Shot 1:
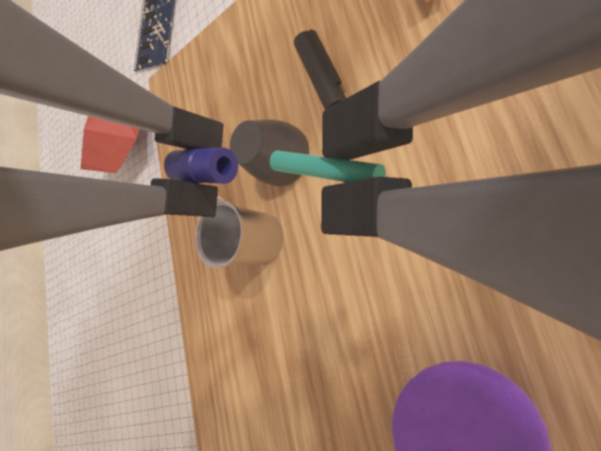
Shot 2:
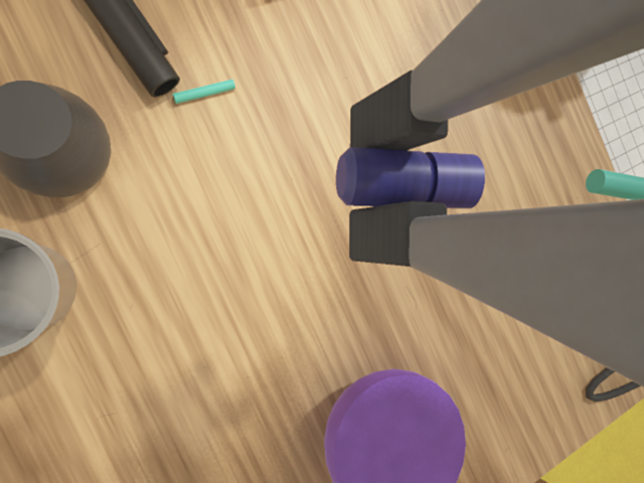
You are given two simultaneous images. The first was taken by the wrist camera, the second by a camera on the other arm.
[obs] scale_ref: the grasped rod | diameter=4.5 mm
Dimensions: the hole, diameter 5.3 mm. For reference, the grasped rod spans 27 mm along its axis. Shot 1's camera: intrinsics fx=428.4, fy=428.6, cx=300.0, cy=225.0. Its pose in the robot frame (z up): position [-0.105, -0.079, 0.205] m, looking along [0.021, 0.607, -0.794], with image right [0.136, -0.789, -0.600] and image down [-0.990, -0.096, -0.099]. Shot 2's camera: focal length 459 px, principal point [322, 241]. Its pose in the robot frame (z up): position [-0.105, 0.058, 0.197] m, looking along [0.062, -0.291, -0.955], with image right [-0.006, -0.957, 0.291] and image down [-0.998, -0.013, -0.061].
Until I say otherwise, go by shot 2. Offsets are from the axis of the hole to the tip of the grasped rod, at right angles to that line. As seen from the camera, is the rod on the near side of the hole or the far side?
near
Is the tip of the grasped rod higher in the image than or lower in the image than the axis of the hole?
higher
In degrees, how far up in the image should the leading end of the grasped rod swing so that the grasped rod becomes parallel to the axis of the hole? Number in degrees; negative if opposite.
-6.5
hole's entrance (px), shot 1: [224, 165]
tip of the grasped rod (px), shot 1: [277, 160]
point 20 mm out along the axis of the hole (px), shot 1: [276, 165]
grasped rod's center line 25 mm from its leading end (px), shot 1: [368, 174]
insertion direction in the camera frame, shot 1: [-0.74, -0.09, 0.67]
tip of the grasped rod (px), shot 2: [595, 181]
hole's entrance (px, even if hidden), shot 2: [469, 181]
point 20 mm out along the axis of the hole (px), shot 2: [565, 185]
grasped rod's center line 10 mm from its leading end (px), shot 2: [639, 189]
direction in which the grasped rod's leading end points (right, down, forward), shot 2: [-0.97, -0.12, -0.22]
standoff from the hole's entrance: 23.5 mm
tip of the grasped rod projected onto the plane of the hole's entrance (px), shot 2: [479, 176]
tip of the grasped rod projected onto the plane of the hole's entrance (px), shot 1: [214, 161]
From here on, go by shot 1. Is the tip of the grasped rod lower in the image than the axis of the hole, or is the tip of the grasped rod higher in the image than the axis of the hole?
higher
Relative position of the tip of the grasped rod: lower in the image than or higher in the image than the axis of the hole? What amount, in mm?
higher, 1.1 mm
